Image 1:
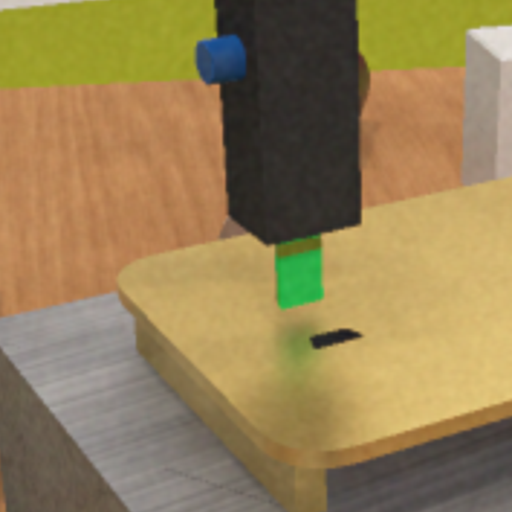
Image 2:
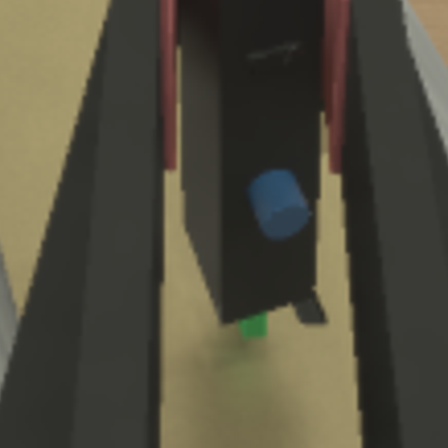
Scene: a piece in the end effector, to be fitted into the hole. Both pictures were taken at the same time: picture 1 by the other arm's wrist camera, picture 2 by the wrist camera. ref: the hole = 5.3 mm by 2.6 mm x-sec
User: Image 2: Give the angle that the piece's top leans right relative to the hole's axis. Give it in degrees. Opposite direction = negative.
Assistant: -1
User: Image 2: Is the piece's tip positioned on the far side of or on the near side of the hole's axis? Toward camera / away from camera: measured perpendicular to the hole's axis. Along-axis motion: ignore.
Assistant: near side
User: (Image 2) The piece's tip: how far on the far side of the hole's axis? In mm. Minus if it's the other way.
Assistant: -3.2
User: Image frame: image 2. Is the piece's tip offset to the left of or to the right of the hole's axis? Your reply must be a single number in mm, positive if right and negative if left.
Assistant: -5.0
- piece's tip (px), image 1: [297, 301]
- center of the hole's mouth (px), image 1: [334, 337]
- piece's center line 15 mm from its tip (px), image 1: [291, 152]
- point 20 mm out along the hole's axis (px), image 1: [332, 135]
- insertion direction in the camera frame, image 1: [-0.03, 0.86, 0.52]
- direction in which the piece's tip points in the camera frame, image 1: [-0.01, 0.87, 0.50]
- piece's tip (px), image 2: [246, 317]
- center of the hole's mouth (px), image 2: [304, 300]
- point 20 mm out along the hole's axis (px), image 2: [317, 153]
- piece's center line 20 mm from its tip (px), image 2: [248, 171]
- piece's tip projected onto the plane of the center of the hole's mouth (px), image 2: [246, 326]
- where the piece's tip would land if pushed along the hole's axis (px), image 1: [298, 314]
